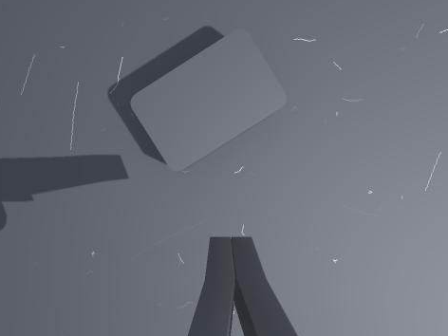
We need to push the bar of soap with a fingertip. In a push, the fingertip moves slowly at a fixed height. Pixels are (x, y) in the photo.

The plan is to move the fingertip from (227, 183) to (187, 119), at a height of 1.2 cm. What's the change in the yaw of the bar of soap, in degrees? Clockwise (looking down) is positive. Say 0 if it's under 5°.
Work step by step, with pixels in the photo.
In the photo, it goes mostly up.
The center of mass is at (208, 105).
The push's line passes left of the center of mass.
Pushing up, left of the center of mass, turns it clockwise.
Answer: 32
